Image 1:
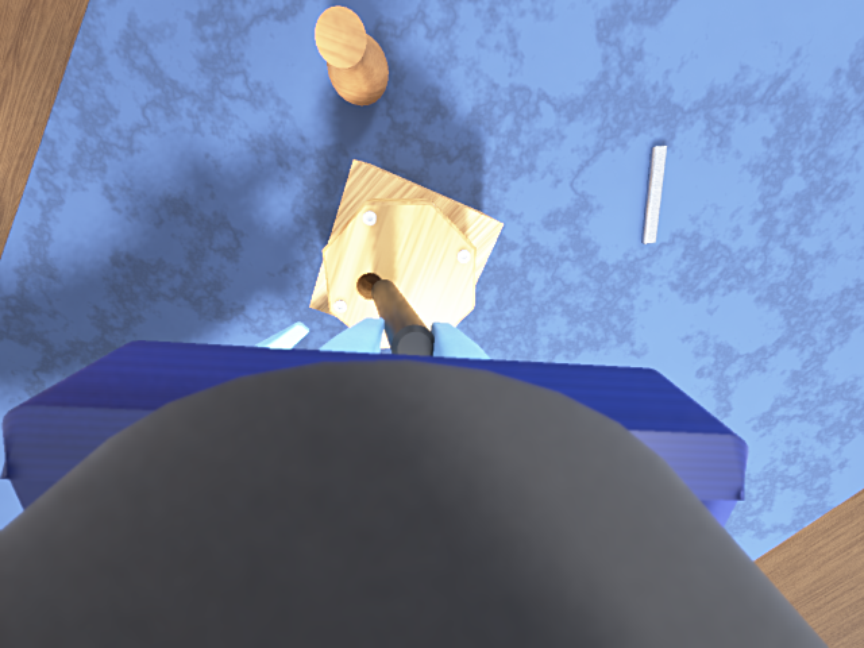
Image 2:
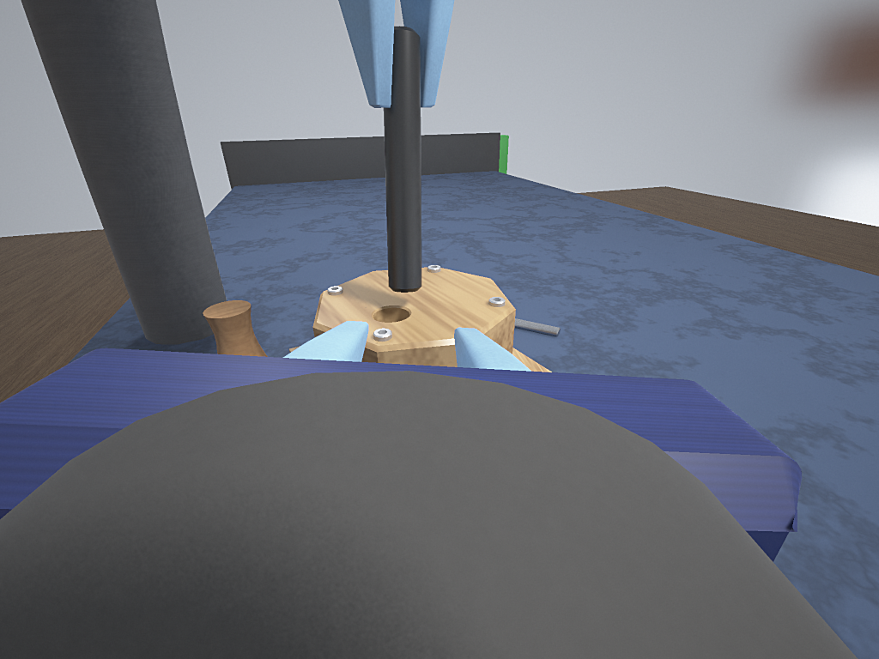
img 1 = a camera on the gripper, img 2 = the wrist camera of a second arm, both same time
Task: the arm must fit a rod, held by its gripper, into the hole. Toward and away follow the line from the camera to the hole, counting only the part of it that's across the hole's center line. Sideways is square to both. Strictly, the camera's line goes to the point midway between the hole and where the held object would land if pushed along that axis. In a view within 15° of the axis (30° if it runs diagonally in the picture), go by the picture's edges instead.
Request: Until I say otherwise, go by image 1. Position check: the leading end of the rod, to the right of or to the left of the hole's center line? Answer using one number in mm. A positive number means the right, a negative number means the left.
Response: 7.9
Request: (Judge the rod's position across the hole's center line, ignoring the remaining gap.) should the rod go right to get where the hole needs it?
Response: no
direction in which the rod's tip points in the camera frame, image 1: [-0.22, -0.27, 0.94]
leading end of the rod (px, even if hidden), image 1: (384, 291)
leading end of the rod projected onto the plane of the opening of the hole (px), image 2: (406, 306)
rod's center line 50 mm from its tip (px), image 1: (396, 315)
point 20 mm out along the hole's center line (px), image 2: (387, 264)
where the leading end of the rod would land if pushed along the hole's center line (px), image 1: (385, 287)
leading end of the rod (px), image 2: (405, 290)
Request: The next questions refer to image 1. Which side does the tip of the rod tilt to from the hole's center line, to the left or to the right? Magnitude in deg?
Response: left, 7.6°
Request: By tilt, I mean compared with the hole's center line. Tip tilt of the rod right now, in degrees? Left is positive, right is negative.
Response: +7.6°
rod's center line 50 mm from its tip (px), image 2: (402, 155)
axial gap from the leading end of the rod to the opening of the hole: 7.3 mm
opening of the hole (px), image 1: (369, 286)
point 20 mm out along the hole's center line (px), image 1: (364, 298)
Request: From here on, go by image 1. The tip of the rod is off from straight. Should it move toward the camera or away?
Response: toward
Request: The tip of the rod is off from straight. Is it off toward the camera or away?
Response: away
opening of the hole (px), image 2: (391, 313)
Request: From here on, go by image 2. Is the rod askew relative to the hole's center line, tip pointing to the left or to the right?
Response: left
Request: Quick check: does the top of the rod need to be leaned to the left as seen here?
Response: Yes.
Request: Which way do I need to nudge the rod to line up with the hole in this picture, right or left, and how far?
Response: Left, 6.1 mm
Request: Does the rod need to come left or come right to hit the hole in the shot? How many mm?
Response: Left, 6.1 mm
